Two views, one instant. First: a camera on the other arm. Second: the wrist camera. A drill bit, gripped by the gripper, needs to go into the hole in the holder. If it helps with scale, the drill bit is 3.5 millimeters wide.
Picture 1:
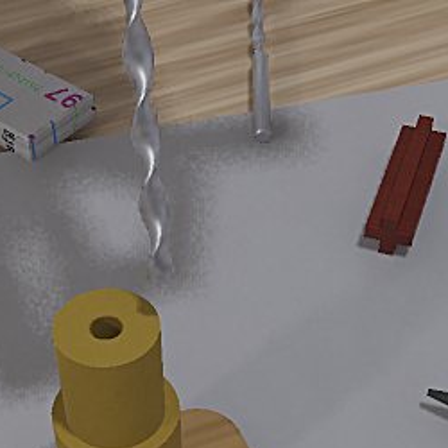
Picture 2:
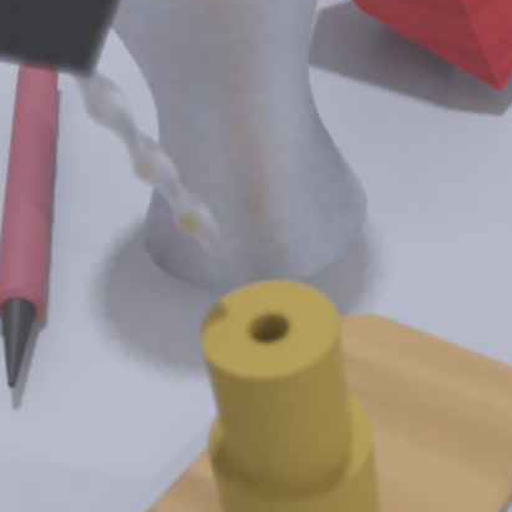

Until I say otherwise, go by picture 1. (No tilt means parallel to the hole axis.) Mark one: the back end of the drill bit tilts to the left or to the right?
left

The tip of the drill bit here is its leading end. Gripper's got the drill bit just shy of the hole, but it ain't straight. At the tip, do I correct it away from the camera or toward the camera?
Away

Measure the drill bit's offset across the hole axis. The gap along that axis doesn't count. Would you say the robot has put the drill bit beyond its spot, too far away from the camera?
Yes

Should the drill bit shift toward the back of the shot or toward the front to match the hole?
Toward the front

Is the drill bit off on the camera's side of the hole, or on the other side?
the other side

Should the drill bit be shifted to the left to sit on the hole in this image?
Yes

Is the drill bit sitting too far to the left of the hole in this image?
No
